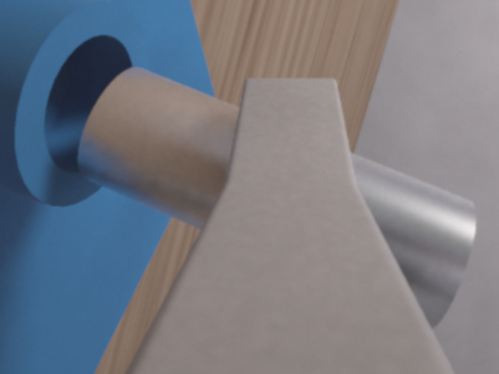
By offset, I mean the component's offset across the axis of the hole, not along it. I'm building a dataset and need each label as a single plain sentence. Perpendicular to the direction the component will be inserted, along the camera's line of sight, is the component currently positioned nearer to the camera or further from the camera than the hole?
It is positioned further from the camera.
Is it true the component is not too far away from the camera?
No
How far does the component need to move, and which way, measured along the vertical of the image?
1.7 mm toward the top
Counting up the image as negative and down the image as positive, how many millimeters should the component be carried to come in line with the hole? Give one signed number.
-1.7 mm
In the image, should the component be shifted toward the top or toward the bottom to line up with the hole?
Toward the top
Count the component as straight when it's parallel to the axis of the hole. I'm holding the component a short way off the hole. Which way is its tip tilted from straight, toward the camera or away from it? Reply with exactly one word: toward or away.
toward
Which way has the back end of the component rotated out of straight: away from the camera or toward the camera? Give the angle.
Away from the camera, 6°
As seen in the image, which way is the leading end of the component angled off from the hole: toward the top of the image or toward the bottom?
top
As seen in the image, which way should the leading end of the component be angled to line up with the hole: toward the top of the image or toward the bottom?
bottom
